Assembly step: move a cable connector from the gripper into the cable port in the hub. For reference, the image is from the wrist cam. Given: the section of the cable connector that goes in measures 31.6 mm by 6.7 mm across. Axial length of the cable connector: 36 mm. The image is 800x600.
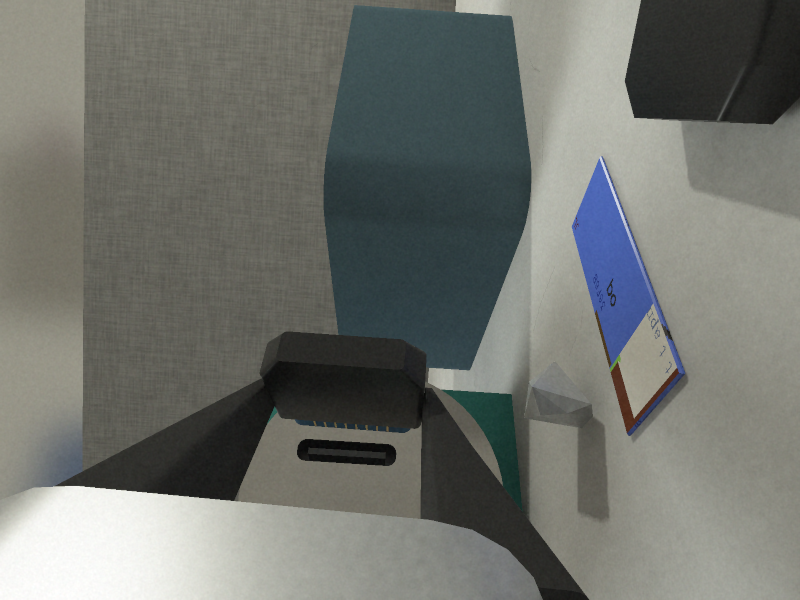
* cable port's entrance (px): (346,452)
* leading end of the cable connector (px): (353,417)
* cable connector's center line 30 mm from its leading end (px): (343,363)
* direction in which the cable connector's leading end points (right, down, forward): [0.00, 0.59, 0.81]
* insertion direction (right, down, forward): [-0.04, 0.60, 0.80]
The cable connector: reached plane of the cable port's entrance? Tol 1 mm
no
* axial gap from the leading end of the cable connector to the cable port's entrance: 34.5 mm
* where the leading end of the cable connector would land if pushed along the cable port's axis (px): (356,461)
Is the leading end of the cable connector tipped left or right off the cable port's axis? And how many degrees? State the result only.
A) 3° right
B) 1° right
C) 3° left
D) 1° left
A
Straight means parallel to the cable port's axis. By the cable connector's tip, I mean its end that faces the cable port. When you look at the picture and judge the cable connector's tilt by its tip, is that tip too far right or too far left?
The tip is too far right.
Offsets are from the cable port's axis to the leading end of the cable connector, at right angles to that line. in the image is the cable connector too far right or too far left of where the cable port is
too far right
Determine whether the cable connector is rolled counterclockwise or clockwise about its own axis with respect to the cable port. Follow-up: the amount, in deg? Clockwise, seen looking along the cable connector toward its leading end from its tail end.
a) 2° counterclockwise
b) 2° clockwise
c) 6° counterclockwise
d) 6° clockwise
b
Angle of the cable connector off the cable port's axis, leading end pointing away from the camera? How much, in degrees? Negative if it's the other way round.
0
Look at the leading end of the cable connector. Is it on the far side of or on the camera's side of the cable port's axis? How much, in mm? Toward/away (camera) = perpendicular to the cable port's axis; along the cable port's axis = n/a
camera's side, 3.3 mm
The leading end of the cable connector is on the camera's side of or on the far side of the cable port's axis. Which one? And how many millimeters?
camera's side, 3.3 mm
